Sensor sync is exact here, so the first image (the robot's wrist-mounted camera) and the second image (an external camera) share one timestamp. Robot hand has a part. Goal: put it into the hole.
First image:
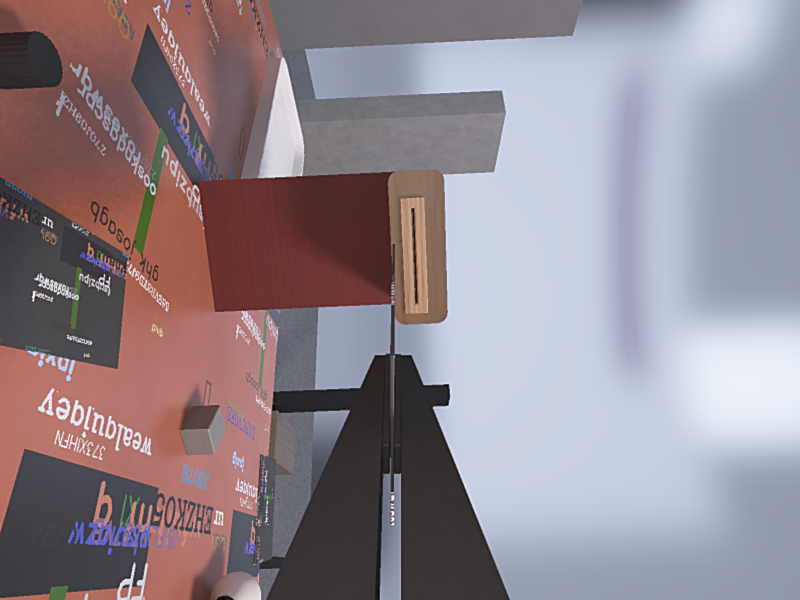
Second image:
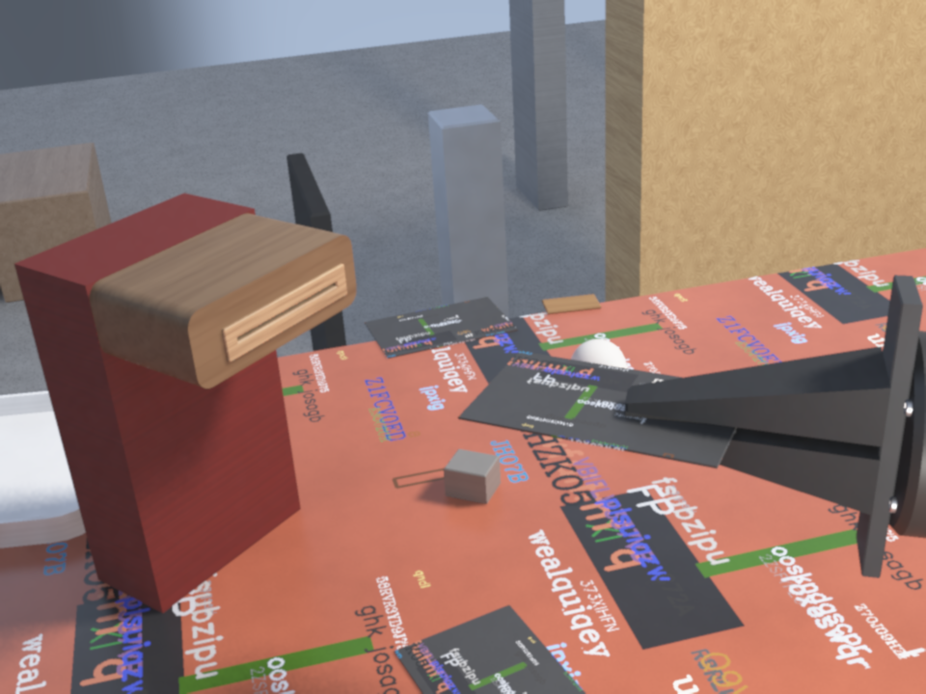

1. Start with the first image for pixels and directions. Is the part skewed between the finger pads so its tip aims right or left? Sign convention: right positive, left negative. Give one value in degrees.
0
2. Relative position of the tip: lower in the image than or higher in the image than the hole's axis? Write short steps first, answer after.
Tip at [393, 307], hole at [414, 256]
Gap along the axis ≈ 86.9 mm
Pushed straight in, it lands at [395, 270]
Its miss has a component of 13.2 px down in the image
Scale that way ≈ 1.74 px/mm
Offset = 13.2 / 1.74 = 7.6 mm
Final answer: lower
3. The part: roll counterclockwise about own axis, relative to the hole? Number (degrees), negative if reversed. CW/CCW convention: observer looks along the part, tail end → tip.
-3
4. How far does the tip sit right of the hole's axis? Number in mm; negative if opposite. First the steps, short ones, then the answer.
Tip at [393, 307], hole at [414, 256]
Gap along the axis ≈ 86.9 mm
Pushed straight in, it lands at [395, 270]
Its miss has a component of 18.8 px left
Scale that way ≈ 1.76 px/mm
Offset = 18.8 / 1.76 = 10.7 mm
Final answer: -10.7
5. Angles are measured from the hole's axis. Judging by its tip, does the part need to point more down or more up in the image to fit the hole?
down
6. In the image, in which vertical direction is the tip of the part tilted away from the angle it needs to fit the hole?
Up
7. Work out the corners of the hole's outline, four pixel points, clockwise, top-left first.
[411, 209], [414, 209], [417, 302], [414, 302]
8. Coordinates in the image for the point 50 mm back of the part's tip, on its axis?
[393, 372]
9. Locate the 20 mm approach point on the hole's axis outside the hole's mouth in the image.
[415, 262]
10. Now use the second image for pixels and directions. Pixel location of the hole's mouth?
[289, 311]
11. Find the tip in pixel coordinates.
[490, 383]
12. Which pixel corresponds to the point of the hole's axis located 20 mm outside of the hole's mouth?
[329, 322]
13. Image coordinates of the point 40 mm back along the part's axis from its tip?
[599, 402]
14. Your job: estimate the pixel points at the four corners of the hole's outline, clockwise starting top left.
[239, 337], [335, 283], [335, 287], [240, 341]
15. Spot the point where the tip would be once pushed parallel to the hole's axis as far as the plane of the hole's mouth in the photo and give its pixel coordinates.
[305, 329]
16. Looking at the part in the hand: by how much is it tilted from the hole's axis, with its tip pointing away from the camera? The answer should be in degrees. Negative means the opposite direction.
-9
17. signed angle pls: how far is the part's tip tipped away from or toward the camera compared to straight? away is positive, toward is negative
-9°
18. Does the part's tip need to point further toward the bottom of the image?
No
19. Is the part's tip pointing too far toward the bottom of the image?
Yes
